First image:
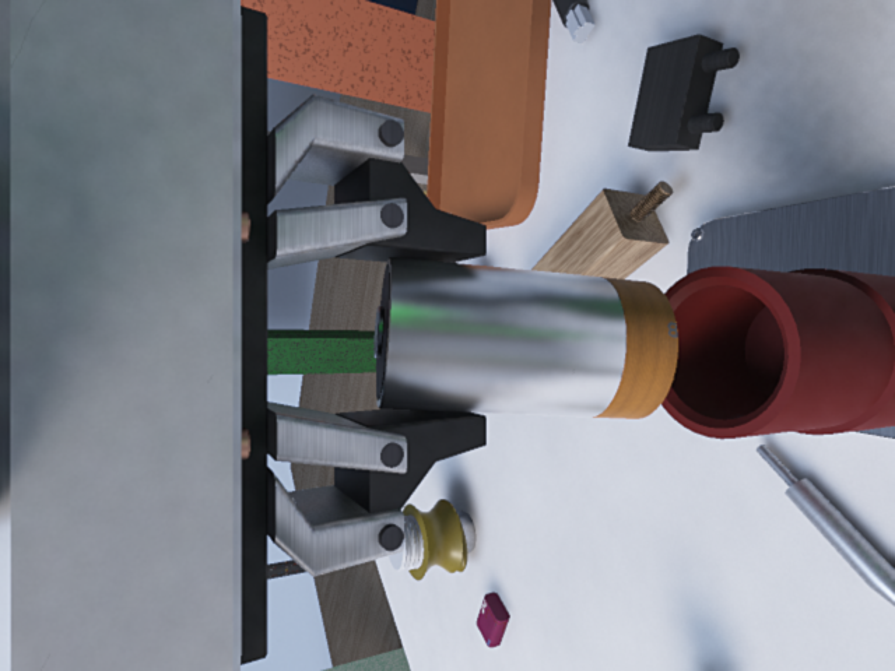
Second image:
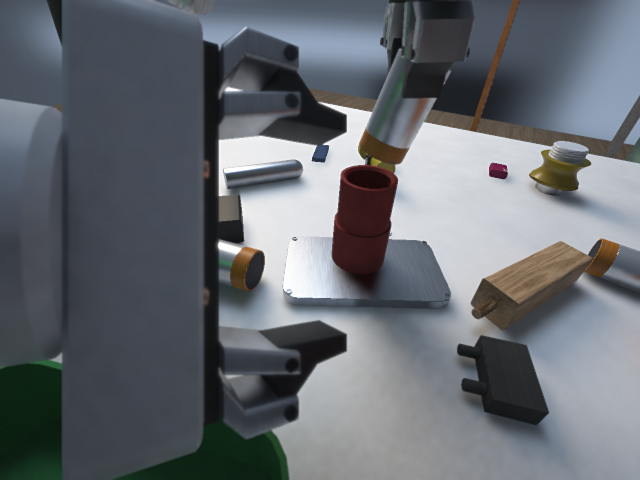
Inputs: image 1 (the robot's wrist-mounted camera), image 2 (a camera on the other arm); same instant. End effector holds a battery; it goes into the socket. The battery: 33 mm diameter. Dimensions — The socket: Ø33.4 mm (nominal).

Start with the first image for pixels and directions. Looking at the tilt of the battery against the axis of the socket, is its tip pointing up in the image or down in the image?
Down
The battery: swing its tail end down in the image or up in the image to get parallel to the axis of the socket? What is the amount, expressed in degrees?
Down, 4.0°
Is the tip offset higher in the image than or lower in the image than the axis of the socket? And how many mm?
Higher, 1 mm
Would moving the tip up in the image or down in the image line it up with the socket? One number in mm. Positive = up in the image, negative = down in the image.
-1
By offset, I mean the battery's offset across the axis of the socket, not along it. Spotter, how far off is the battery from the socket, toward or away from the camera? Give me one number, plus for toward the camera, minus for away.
-5 mm
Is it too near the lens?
No
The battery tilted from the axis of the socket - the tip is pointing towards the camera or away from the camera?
Towards
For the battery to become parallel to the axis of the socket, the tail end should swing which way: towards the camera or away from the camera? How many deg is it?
Towards, 15.6°
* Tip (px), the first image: (636, 350)
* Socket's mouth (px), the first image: (710, 352)
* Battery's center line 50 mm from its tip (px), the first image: (431, 335)
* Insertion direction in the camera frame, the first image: [0.89, 0.01, 0.45]
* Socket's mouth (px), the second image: (369, 176)
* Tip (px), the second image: (380, 152)
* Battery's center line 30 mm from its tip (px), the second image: (400, 110)
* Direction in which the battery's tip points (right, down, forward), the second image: [-0.32, 0.73, 0.60]
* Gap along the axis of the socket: 19 mm
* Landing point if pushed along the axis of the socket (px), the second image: (376, 177)
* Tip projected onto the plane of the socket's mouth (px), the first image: (692, 349)
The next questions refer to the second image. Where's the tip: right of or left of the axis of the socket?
Right
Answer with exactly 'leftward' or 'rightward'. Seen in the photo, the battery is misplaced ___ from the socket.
rightward
